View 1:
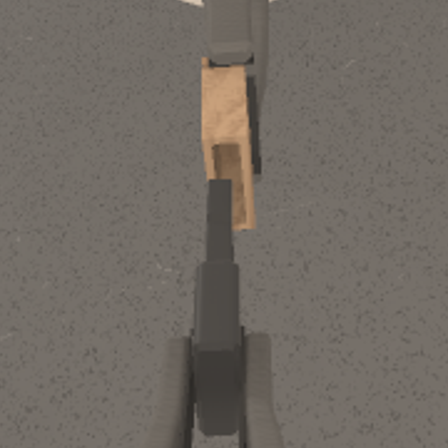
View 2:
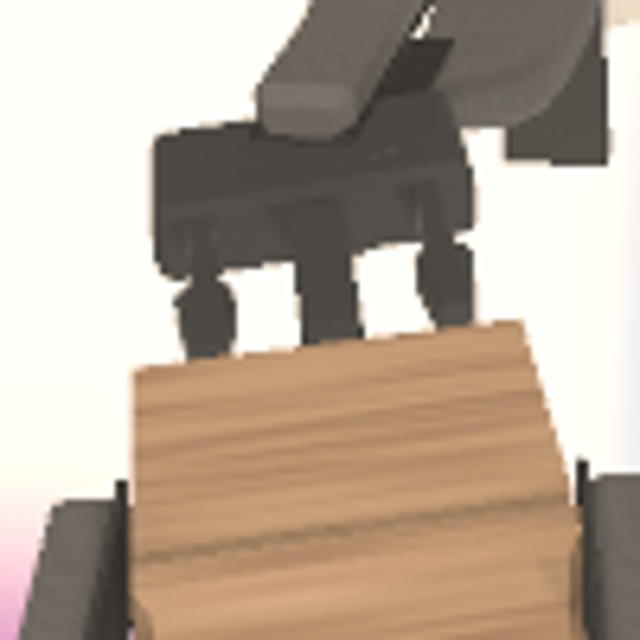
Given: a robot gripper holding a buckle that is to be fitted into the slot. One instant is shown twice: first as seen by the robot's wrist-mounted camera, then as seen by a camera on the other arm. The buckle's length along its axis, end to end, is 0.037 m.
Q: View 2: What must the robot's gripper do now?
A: Turn the buckle 3° counterclockwise, as seen from its back end. Shift the buckle 0.8 mm left and 2.1 mm to the near side. Then guide it straight in.
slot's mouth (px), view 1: [230, 185]
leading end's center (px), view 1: [221, 217]
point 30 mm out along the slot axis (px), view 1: [233, 314]
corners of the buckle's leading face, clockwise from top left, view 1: [207, 179], [232, 178], [233, 251], [211, 252]
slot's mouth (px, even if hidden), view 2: [331, 394]
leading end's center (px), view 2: [334, 349]
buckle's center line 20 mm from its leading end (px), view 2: [317, 227]
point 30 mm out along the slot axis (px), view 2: [302, 196]
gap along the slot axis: 8.6 mm
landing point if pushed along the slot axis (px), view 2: [344, 413]
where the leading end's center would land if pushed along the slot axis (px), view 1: [220, 183]
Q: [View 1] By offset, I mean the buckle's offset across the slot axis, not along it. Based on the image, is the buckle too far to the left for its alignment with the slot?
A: Yes
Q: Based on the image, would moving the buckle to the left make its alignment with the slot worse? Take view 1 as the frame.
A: Yes
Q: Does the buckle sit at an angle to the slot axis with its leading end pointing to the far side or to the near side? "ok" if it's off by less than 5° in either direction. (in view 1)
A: ok
